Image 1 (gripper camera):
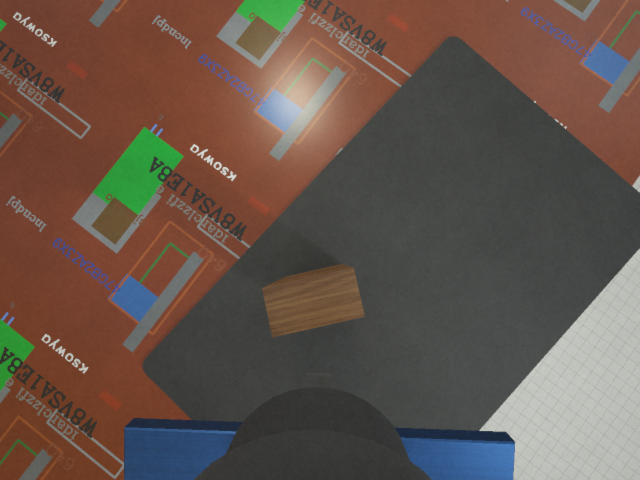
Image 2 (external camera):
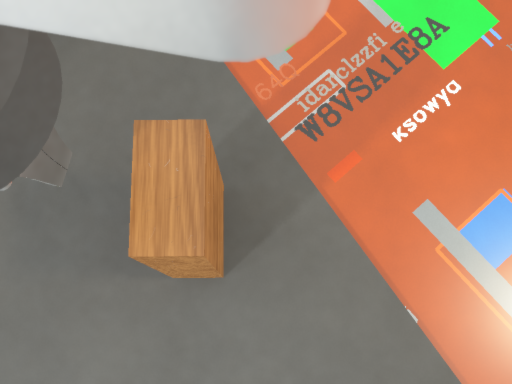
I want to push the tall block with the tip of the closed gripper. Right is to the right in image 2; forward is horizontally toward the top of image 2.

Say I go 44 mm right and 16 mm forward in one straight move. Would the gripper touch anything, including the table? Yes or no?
No
